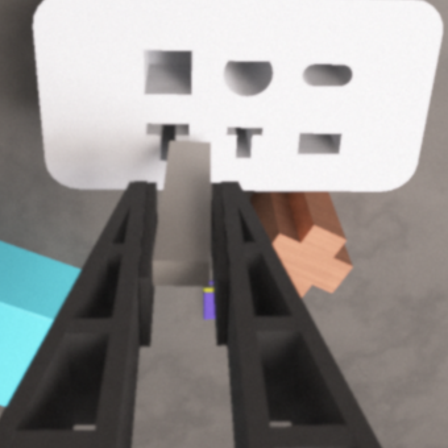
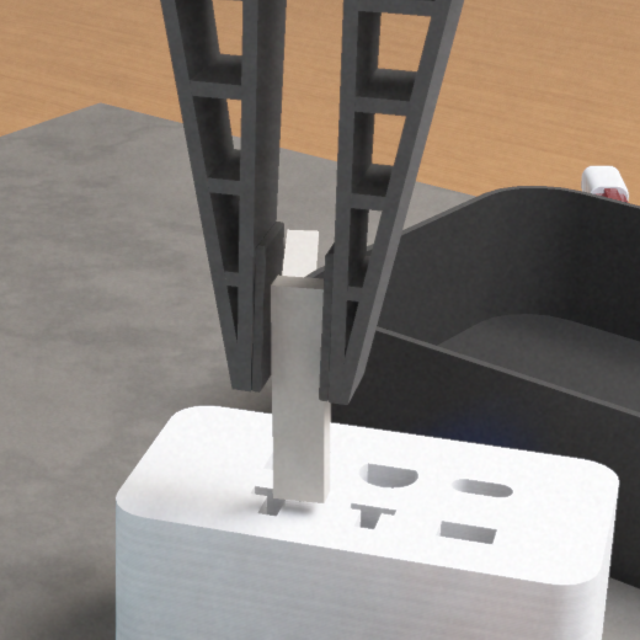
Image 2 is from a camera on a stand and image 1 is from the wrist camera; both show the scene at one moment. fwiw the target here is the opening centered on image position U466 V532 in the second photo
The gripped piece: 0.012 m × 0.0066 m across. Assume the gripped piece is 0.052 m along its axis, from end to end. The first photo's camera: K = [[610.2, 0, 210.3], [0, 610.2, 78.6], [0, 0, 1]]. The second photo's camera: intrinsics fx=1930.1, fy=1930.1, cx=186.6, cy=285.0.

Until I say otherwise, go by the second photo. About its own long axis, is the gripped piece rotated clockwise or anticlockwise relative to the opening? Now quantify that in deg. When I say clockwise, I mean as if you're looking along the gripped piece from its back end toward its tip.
0.6° anticlockwise
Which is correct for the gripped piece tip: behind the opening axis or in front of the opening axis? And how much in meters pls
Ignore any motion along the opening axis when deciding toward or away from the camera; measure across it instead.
0.006 m behind
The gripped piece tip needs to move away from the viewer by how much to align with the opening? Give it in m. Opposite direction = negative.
-0.006
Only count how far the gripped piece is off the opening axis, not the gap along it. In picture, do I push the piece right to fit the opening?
Yes
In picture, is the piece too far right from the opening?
No
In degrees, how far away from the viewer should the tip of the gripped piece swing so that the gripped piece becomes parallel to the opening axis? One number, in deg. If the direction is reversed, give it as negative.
1.2
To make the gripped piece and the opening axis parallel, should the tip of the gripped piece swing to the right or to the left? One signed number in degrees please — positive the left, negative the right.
2.3
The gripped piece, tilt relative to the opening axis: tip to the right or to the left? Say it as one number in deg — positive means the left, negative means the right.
-2.3
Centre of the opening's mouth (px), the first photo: x=319, y=143
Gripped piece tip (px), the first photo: x=190, y=151
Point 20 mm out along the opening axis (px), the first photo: x=334, y=181
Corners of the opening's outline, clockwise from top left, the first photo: x=299, y=132, x=342, y=133, x=339, y=155, x=296, y=154
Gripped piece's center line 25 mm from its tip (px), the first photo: x=186, y=200
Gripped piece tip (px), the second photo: x=301, y=494
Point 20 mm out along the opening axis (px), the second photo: x=472, y=453
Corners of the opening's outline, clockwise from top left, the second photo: x=441, y=520, x=497, y=529, x=492, y=544, x=435, y=535
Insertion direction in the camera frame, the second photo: [-0.01, 0.93, 0.38]
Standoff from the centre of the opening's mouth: 0.004 m
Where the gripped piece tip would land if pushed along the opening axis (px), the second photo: x=301, y=508
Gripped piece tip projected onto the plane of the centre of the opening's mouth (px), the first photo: x=190, y=145
